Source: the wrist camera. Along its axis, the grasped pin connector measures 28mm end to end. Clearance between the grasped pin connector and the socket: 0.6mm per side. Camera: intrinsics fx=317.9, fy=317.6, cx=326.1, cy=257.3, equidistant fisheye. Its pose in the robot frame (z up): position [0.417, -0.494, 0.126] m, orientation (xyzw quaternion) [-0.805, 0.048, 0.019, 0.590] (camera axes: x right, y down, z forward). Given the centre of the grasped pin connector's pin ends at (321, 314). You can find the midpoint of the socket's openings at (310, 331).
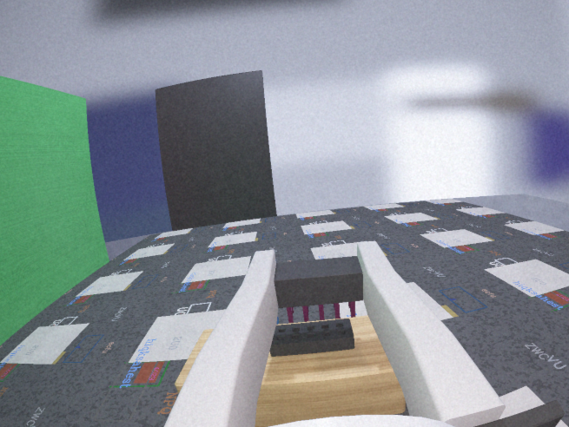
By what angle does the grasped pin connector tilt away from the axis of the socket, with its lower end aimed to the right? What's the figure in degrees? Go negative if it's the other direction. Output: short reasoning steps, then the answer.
Lower end at (321, 314)
20 mm back along its center line: (318, 282)
If it were straight, that would be at (317, 279)
The difference has a component of 0.3 px to the right
At about 2.01 px/mm, that's 0.3 / 2.01 = 0.1 mm
Its rear end leans asin(0.1 / 20) = 0° that way
Answer: 0
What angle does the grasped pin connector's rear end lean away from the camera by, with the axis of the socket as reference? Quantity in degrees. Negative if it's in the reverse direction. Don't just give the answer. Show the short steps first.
If it were straight, the grasped pin connector would be seen about 62° from end-on
It's seen about 52° from end-on
Its rear end leans 62 - 52 = 10° nearer to the camera, so its lower end points further from the camera
Answer: -10
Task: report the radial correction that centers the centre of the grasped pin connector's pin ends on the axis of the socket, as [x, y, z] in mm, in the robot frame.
[-6.9, -0.1, 0.0]
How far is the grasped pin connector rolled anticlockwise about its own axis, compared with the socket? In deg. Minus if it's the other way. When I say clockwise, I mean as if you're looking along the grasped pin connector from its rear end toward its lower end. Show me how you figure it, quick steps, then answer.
Across its lower end, its midline runs from (289, 316) to (354, 311)
Matched to the socket, that would run from (289, 316) to (354, 311)
So it's rolled about 0°
Answer: 0
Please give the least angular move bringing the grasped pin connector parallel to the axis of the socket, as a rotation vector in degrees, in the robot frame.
[-10, -1, 0]
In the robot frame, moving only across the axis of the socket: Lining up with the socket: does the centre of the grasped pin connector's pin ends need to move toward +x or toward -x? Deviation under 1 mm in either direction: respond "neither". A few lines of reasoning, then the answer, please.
Move to the right ≈ -6.9 mm, along [1.00, 0.03, 0.00]
Move further from the camera ≈ 0.1 mm, along [-0.03, 1.00, 0.00]
x: -6.9 × 1.0 + 0.1 × -0.03 = -6.9 mm
Answer: -x
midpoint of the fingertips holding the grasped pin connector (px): (317, 266)
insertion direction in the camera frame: [0.09, 0.95, 0.30]
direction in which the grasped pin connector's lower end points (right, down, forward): [0.06, 0.88, 0.47]
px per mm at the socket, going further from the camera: 0.9
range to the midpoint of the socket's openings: 17.3 cm
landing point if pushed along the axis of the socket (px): (323, 330)
